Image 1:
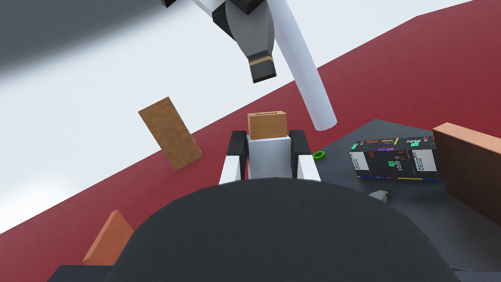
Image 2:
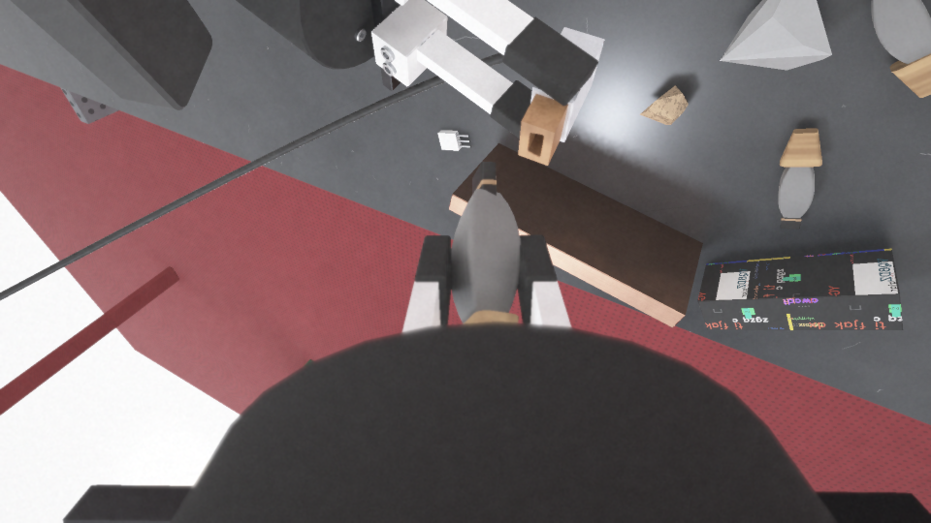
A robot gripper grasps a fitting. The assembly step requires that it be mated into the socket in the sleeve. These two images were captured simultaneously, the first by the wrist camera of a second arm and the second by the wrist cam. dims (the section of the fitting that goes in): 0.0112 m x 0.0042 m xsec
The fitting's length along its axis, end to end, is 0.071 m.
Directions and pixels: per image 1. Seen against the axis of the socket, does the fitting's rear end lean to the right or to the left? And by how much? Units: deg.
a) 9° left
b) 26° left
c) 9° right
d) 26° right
a
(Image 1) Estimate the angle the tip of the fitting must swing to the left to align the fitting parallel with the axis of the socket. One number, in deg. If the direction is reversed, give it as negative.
+9
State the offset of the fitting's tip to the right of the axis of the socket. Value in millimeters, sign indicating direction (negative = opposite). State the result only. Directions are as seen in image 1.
-0.3
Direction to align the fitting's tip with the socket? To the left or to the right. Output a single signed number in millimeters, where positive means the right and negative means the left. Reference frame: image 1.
+0.3
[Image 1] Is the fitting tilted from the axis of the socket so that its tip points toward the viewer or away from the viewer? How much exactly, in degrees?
Toward, 24°
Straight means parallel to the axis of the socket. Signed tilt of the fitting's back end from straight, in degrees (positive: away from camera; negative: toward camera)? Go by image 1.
+24°
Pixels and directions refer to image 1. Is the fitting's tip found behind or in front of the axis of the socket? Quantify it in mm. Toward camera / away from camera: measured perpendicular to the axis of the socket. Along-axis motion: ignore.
In front, 10.6 mm
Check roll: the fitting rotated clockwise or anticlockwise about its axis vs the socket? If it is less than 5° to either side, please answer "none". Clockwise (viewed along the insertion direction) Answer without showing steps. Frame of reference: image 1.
Clockwise
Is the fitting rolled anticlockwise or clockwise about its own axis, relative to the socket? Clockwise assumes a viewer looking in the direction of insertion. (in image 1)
Clockwise
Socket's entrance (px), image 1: (266, 113)
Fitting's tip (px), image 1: (264, 78)
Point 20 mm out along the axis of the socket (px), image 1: (264, 71)
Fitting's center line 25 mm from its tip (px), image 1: (252, 28)
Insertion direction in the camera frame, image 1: [0.06, 0.97, 0.24]
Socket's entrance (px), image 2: (535, 144)
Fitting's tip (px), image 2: (483, 171)
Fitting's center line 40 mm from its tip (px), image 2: (484, 291)
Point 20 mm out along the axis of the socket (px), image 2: (510, 195)
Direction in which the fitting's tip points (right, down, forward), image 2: [0.01, -0.89, 0.45]
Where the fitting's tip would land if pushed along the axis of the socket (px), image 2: (505, 129)
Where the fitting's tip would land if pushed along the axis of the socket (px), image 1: (265, 116)
